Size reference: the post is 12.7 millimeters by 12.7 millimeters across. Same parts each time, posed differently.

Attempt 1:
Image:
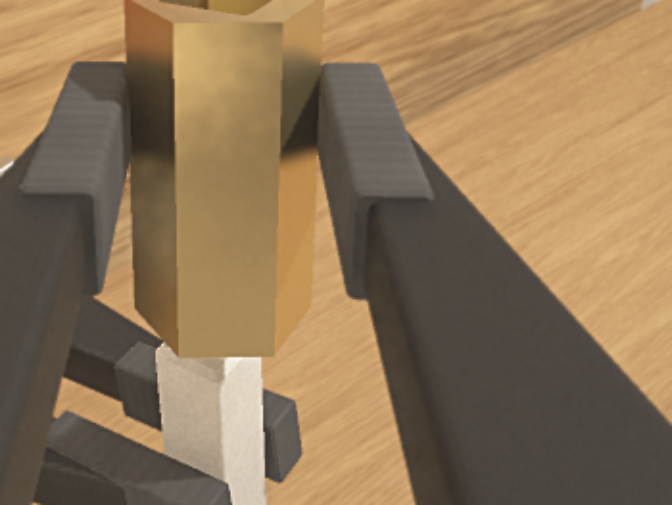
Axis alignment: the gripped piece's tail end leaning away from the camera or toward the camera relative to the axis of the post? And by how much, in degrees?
Away, 4°

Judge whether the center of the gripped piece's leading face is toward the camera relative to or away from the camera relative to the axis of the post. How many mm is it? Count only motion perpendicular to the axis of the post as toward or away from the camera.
Toward, 8.5 mm

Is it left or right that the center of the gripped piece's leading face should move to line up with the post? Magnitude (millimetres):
Left, 2.6 mm

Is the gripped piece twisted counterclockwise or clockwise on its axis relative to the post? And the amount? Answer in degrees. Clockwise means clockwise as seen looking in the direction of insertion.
Counterclockwise, 7°

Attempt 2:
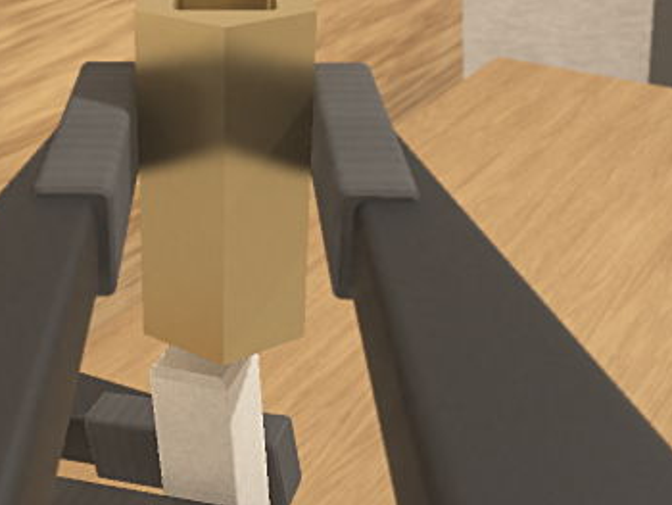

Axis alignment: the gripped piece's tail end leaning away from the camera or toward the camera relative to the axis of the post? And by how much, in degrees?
Toward, 2°

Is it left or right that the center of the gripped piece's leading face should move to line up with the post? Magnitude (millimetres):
Left, 3.6 mm

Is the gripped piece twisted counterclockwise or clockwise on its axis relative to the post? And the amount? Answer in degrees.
Counterclockwise, 22°

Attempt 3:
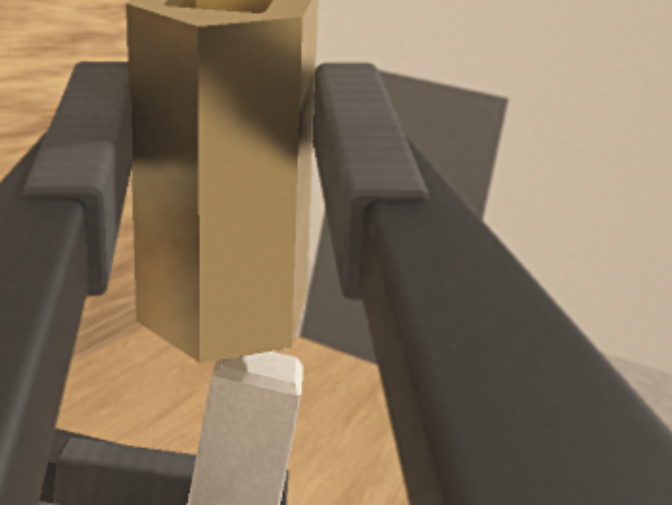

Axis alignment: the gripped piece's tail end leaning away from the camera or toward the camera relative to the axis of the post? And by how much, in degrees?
Toward, 19°

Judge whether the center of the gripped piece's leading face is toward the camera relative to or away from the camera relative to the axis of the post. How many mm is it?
Away, 0.9 mm

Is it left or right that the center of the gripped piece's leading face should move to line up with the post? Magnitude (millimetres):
Right, 6.7 mm

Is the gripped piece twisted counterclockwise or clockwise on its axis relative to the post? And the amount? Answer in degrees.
Clockwise, 6°

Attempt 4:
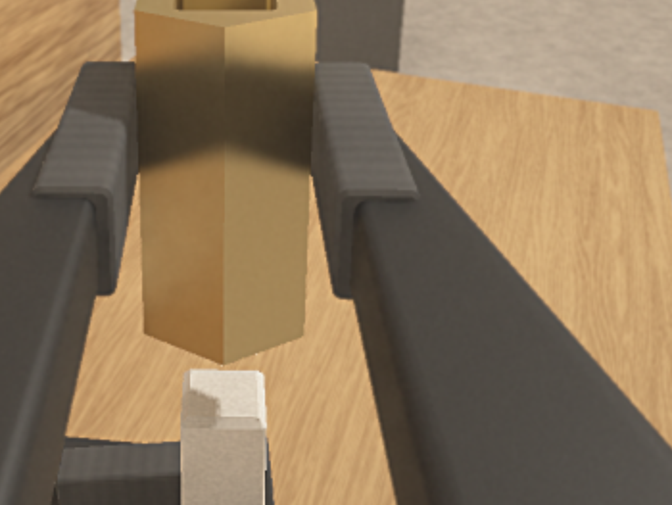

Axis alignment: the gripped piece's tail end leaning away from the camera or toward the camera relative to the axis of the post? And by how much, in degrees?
0°

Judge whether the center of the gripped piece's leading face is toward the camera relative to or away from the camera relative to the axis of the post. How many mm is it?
0.0 mm

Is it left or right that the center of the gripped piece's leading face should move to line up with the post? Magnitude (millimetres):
0.0 mm

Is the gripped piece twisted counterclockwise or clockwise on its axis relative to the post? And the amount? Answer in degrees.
0°

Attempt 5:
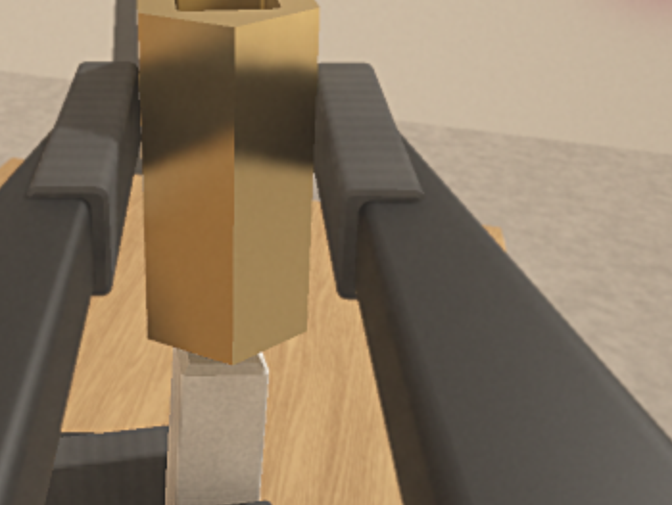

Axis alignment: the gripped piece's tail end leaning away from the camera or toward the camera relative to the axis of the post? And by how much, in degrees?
Toward, 9°

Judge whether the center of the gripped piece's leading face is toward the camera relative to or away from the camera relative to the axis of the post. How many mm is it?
Away, 0.1 mm

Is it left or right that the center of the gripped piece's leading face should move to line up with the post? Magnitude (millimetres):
Left, 0.1 mm

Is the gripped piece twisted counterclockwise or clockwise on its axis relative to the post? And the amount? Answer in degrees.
Clockwise, 3°

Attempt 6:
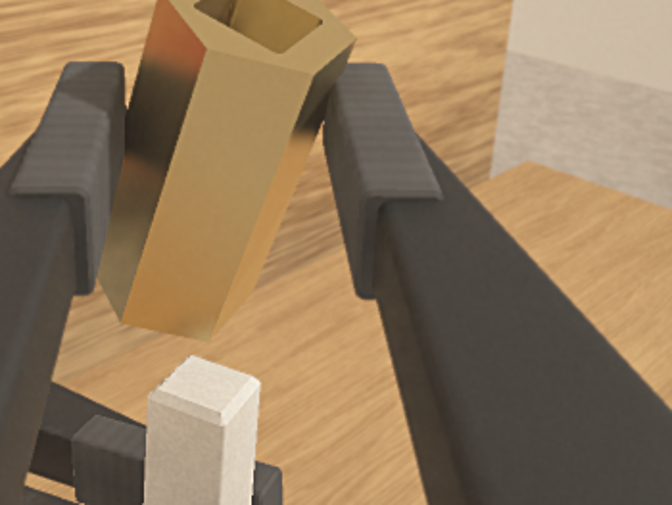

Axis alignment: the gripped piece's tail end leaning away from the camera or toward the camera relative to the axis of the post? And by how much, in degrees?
Toward, 18°

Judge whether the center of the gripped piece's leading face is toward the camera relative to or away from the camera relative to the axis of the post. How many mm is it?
Away, 9.4 mm

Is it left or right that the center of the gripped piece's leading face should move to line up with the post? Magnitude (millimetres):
Right, 6.2 mm

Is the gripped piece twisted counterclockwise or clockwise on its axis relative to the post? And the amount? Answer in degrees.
Clockwise, 2°

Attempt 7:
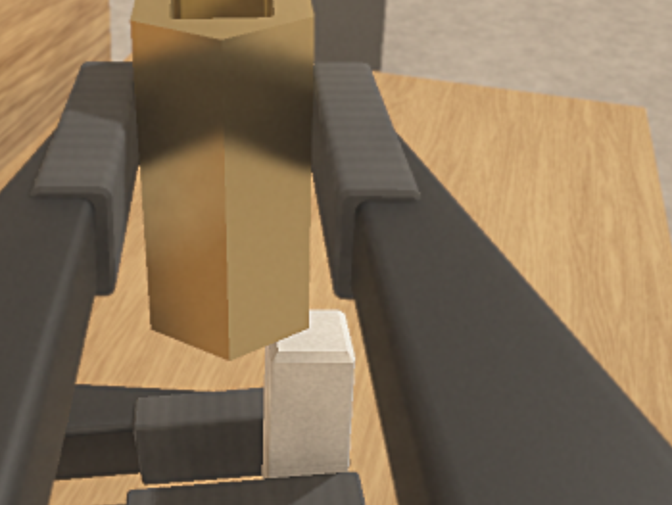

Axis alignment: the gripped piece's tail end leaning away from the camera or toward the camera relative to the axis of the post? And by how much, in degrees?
Toward, 5°

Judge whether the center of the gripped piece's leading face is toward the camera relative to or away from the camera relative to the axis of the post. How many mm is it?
Toward, 4.3 mm

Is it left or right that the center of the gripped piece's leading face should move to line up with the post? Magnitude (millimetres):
Right, 12.2 mm

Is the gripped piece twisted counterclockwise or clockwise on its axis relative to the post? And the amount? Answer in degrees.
Clockwise, 1°

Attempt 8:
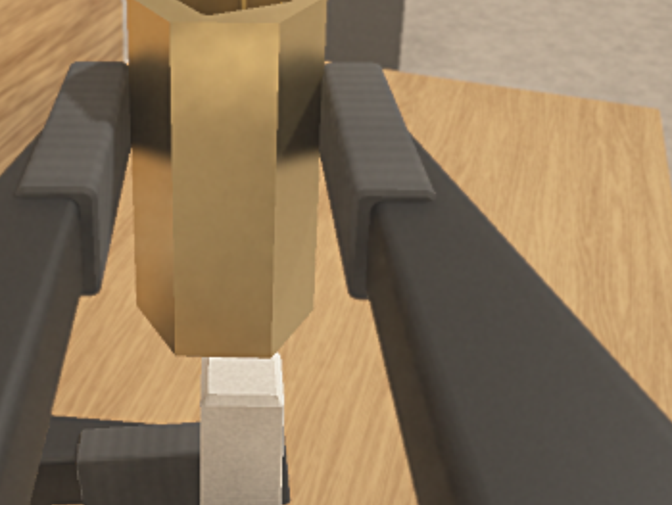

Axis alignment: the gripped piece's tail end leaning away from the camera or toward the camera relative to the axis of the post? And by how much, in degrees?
0°

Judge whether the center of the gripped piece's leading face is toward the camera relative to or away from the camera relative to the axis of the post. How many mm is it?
Toward, 4.1 mm

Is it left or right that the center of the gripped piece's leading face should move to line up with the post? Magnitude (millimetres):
Right, 2.7 mm

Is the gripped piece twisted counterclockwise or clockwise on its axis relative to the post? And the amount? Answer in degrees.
Counterclockwise, 29°
